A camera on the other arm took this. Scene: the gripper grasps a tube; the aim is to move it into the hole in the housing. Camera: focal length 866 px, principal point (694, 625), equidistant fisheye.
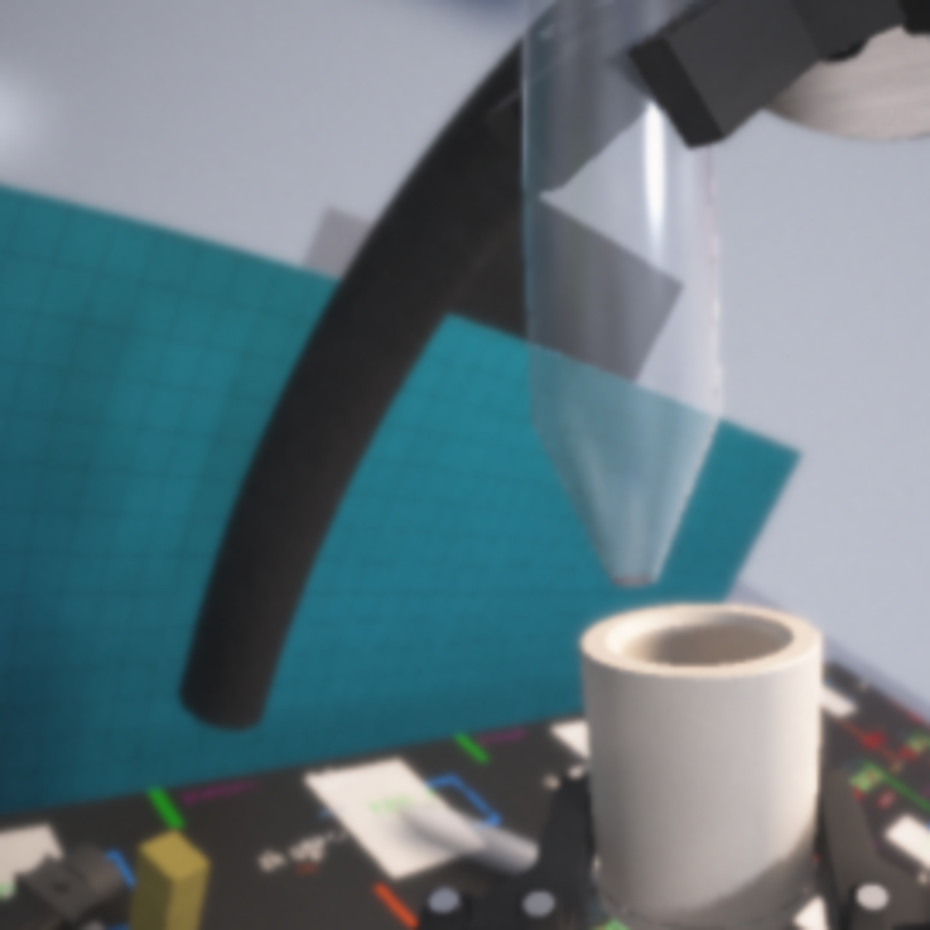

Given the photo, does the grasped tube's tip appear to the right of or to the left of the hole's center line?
left
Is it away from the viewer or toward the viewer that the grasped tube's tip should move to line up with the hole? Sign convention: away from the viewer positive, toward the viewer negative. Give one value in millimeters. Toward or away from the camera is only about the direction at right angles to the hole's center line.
+29
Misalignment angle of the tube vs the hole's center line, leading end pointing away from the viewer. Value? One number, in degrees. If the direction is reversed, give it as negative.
0
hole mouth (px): (700, 635)
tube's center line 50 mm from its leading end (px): (618, 189)
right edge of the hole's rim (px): (781, 632)
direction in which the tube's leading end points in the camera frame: [0.03, 0.96, 0.29]
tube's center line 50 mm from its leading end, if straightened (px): (620, 189)
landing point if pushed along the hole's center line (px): (638, 700)
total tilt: 0 degrees
